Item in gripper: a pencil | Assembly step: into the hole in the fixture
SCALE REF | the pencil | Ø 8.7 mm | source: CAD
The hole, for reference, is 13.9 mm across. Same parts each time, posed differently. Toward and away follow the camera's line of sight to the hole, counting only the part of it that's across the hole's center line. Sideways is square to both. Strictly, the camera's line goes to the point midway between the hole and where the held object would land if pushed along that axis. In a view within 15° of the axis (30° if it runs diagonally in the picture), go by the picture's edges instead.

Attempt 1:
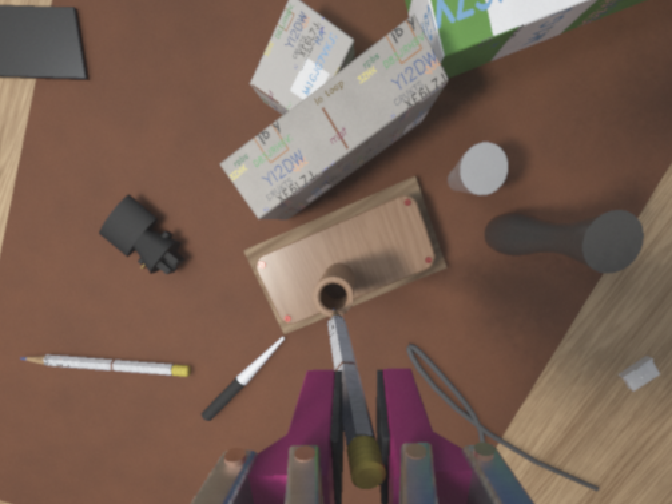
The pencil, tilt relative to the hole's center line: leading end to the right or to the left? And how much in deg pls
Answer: left, 6 deg

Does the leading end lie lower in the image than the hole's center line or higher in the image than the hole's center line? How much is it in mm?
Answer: lower, 6.0 mm

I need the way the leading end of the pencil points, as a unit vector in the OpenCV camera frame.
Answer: [-0.14, -0.44, 0.89]

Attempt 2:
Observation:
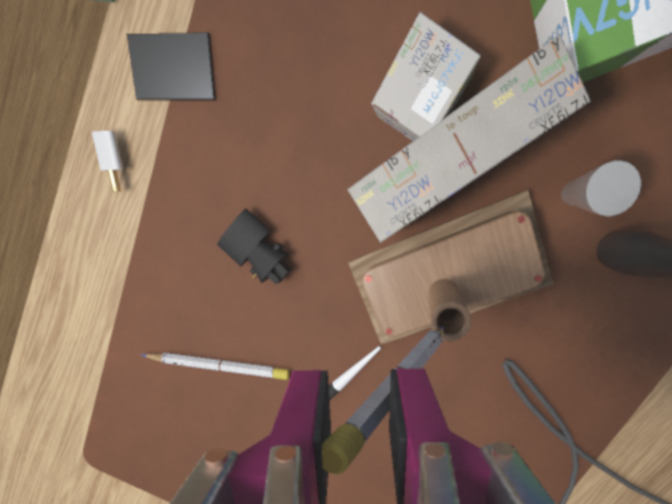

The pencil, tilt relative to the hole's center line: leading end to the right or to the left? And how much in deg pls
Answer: right, 15 deg

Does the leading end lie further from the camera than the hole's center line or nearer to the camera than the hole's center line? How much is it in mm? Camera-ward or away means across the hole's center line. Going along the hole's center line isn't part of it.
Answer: further, 1.5 mm

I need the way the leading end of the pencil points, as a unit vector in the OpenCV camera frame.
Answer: [0.37, -0.33, 0.87]

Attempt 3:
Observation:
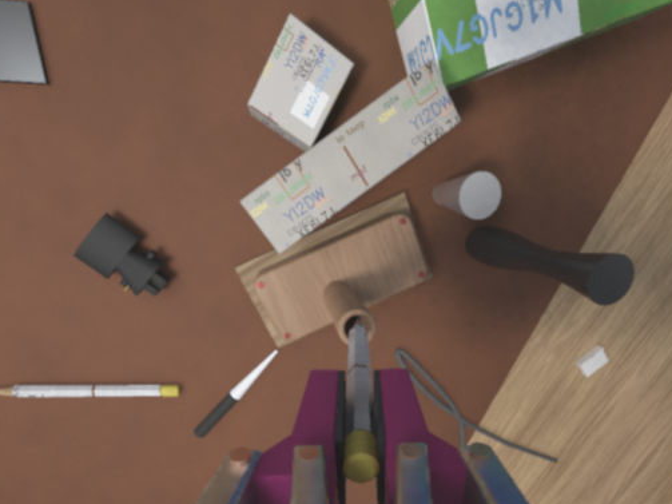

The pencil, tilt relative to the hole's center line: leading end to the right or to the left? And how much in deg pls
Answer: right, 9 deg

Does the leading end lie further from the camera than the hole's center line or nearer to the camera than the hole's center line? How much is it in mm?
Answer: nearer, 4.7 mm

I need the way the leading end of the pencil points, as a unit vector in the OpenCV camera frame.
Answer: [-0.03, -0.38, 0.93]

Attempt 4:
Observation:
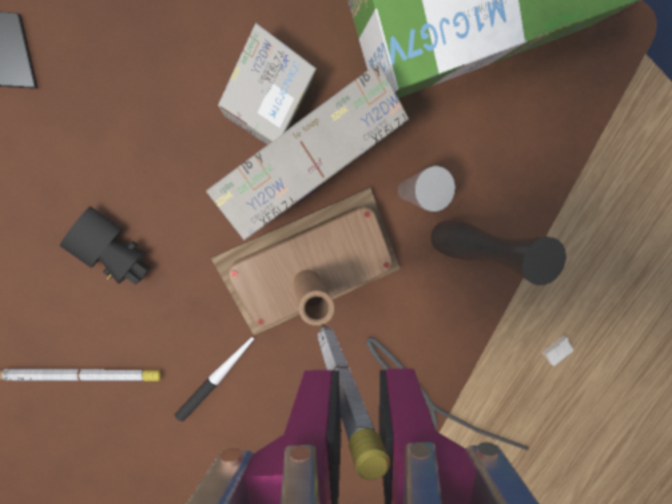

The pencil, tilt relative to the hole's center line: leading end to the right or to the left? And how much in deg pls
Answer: 0 deg

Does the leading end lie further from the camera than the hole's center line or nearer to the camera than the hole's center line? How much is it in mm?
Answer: further, 0.8 mm

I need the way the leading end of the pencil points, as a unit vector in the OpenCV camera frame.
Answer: [-0.20, -0.36, 0.91]

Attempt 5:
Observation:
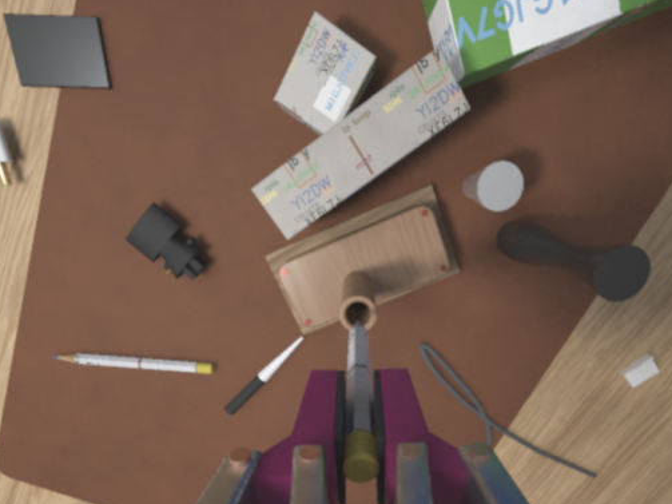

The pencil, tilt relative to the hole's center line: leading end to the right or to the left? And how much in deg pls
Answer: 0 deg

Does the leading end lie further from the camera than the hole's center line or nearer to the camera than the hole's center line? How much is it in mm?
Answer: 0.0 mm

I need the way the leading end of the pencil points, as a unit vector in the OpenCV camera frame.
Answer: [-0.03, -0.38, 0.93]

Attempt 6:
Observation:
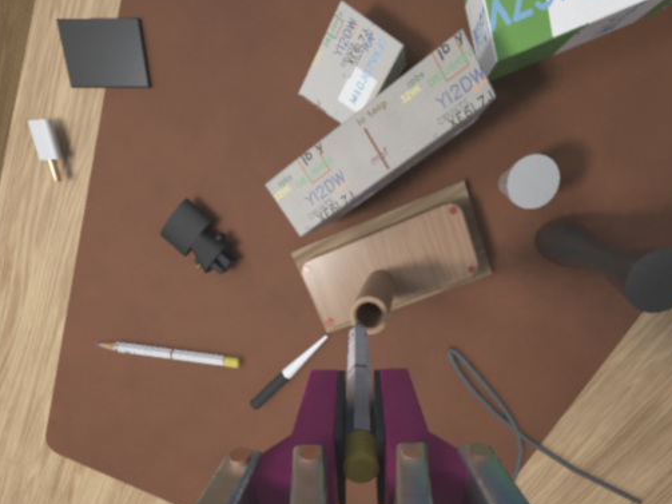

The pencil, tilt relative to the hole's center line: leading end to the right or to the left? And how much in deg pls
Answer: left, 7 deg

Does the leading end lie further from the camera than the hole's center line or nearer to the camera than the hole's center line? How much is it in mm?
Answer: further, 3.9 mm

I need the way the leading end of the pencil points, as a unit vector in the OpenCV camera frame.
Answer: [-0.03, -0.38, 0.93]

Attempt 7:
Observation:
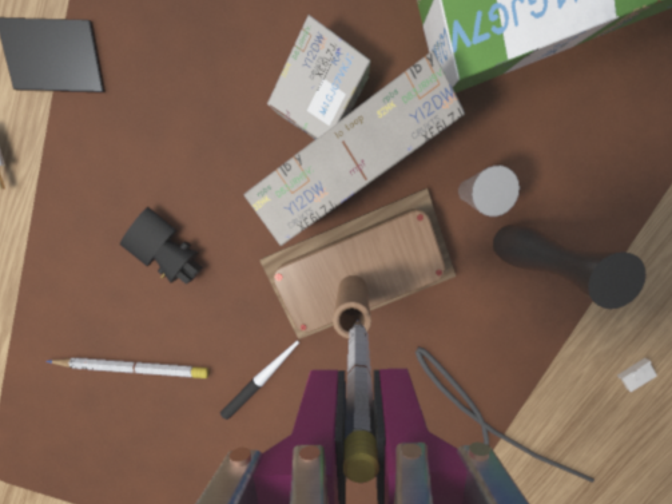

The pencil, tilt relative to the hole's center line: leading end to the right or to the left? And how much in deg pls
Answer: 0 deg

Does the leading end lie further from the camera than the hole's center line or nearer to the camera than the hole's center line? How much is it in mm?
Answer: nearer, 2.6 mm

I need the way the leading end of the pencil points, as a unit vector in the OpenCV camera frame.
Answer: [-0.03, -0.38, 0.93]

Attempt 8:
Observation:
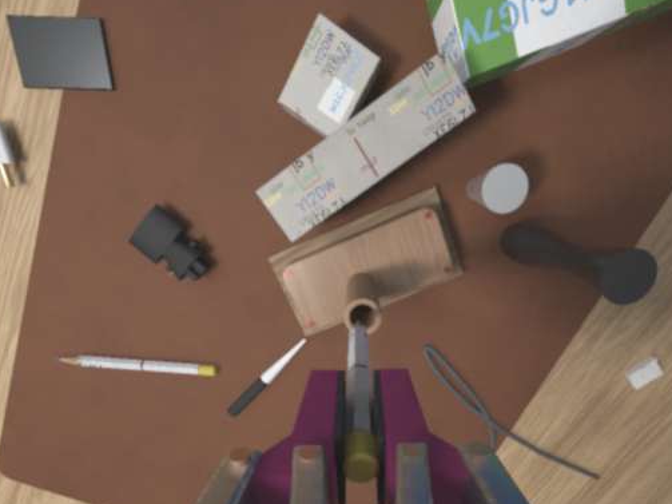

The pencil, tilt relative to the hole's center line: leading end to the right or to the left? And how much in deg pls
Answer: 0 deg

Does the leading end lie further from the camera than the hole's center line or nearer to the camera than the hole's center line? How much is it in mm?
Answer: nearer, 1.2 mm

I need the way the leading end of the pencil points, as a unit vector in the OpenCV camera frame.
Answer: [-0.03, -0.38, 0.93]
